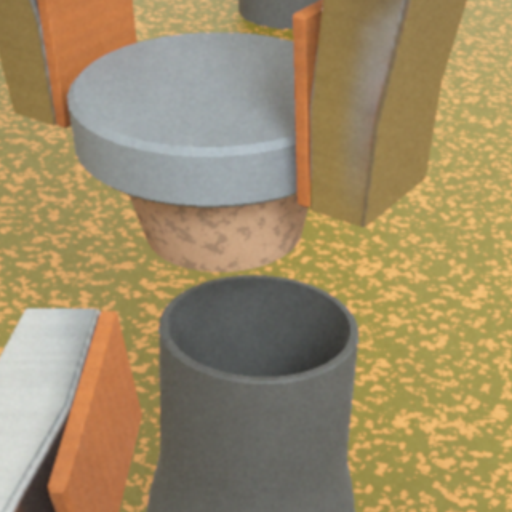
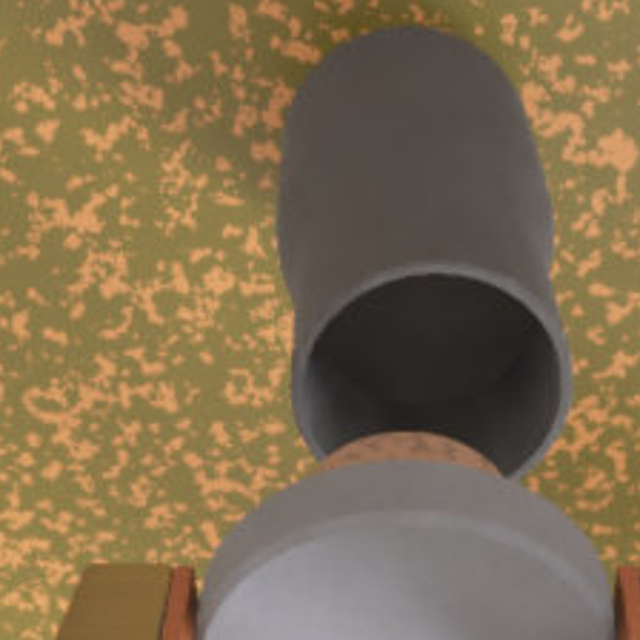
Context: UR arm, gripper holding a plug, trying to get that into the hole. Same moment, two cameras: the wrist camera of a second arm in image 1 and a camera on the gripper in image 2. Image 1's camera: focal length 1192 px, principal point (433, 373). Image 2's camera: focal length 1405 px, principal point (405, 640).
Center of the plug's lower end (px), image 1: (224, 230)
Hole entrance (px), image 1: (260, 324)
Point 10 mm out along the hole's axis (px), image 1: (262, 277)
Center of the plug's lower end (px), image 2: (405, 522)
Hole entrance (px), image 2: (432, 394)
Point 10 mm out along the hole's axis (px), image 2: (437, 435)
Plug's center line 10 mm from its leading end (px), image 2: (405, 578)
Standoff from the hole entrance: 20.1 mm
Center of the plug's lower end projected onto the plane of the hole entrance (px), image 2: (399, 432)
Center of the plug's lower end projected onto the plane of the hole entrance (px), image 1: (222, 329)

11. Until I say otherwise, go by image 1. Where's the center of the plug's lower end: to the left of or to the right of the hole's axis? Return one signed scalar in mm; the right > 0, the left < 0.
-6.6

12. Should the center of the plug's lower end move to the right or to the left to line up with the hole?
Right

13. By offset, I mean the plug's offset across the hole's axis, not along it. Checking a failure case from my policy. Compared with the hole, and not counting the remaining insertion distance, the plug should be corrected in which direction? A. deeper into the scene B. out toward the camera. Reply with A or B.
A

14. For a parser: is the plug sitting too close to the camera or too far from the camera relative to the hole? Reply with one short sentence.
It is too close to the camera.

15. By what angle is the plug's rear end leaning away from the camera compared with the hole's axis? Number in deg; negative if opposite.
-2

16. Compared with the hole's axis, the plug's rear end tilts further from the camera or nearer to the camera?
Nearer

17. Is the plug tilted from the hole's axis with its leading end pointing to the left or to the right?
Right

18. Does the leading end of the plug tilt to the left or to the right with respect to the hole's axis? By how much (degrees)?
Right, 4°
